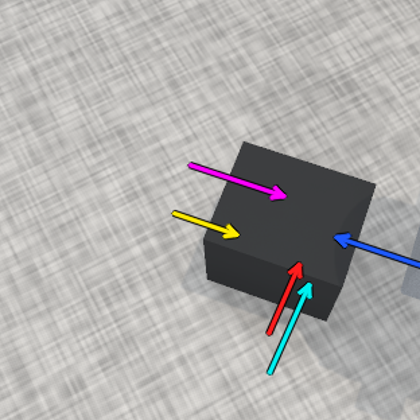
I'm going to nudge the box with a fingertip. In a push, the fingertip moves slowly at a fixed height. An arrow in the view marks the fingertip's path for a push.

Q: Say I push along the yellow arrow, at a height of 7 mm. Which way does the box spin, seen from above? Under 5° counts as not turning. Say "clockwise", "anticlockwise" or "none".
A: none
